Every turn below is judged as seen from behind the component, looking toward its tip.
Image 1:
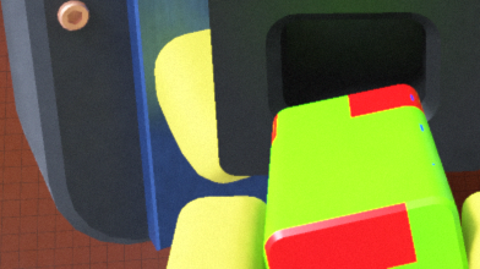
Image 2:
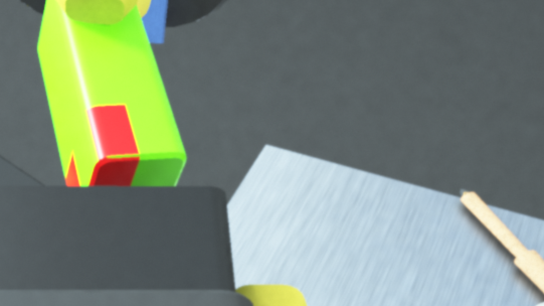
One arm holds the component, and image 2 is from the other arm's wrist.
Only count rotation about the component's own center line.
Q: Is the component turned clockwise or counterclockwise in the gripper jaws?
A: counterclockwise
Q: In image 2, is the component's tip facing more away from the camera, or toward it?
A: toward
